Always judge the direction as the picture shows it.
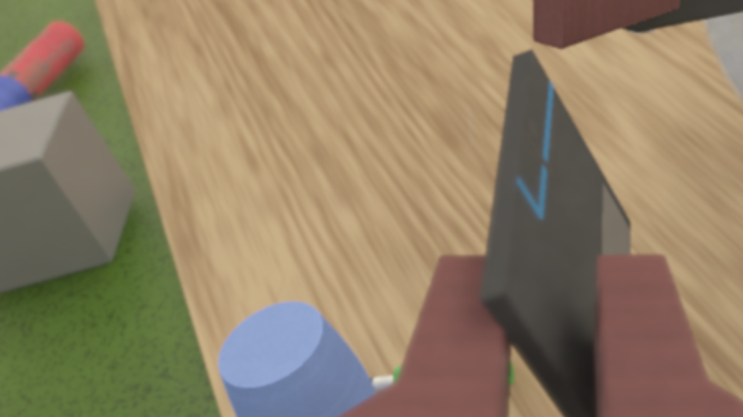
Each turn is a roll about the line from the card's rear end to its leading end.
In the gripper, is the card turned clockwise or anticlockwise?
anticlockwise
